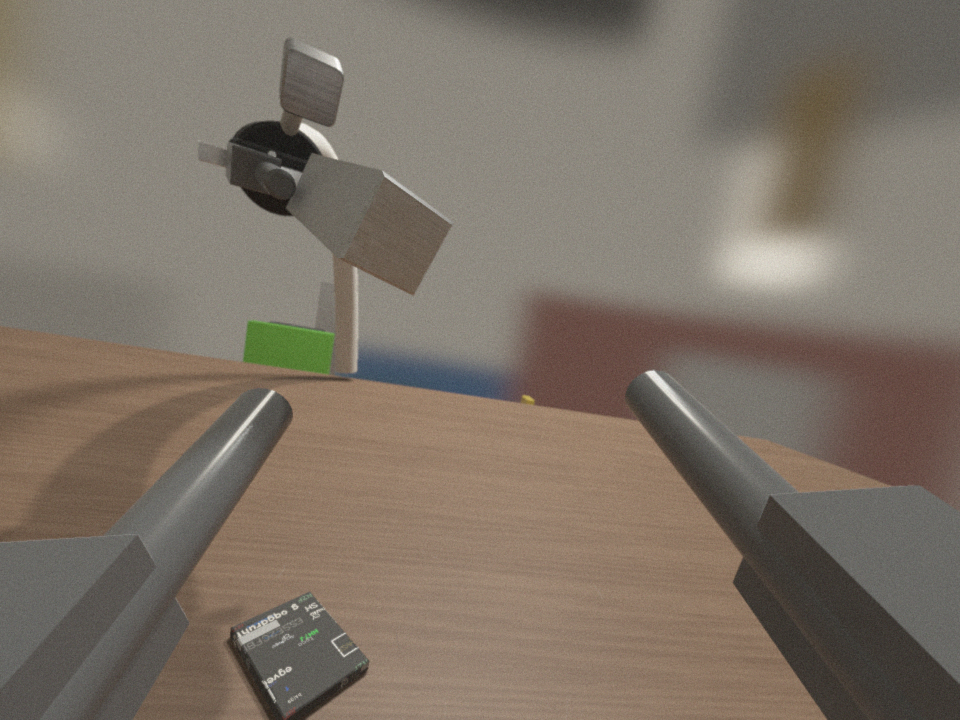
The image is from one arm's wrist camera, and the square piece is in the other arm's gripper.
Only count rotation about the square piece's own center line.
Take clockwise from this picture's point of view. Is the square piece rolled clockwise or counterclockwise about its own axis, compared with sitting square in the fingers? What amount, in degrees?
Clockwise, 17°
